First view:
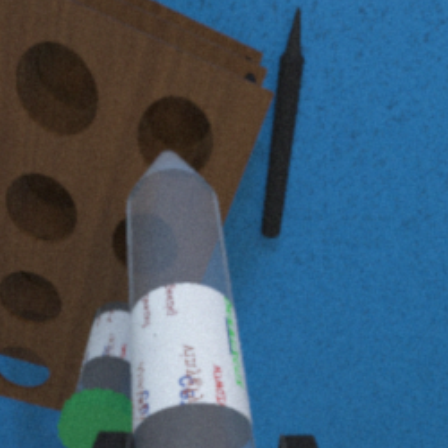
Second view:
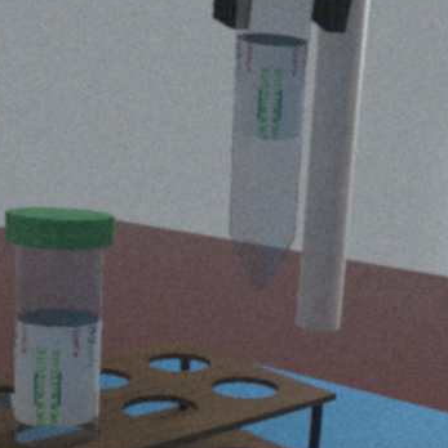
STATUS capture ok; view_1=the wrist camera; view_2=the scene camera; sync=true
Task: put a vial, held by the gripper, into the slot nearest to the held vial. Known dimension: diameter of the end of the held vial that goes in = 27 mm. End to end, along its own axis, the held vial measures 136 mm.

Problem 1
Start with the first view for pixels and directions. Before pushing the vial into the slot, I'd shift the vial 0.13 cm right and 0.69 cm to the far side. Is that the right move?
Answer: No. Swing the vial's tail end 8° left and 12° to the near side, pivoting on its leading end. Then make that move, and push it straight in.
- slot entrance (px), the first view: (175, 140)
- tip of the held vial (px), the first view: (168, 161)
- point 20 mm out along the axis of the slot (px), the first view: (172, 160)
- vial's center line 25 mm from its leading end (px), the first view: (173, 214)
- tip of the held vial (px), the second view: (259, 286)
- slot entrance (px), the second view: (245, 386)
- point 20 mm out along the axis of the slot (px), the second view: (248, 341)
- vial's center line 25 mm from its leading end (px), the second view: (262, 231)
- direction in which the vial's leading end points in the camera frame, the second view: [-0.09, 0.89, 0.44]
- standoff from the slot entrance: 4.23 cm
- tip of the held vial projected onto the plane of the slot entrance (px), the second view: (252, 382)
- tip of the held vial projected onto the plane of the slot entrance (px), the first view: (174, 119)

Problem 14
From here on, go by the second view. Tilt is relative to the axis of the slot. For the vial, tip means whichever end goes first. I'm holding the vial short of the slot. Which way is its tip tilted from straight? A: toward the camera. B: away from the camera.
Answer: B

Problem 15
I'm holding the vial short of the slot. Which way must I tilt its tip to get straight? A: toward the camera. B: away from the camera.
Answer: A

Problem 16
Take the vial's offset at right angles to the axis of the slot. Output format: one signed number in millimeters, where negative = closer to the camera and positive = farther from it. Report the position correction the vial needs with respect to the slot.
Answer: -6.3
